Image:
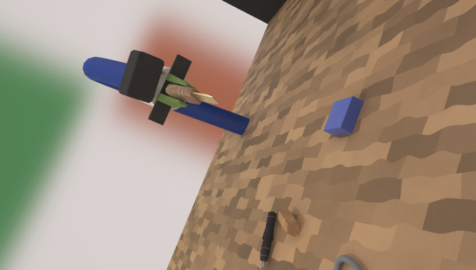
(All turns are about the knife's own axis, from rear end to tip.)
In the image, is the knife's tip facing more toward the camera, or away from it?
Toward
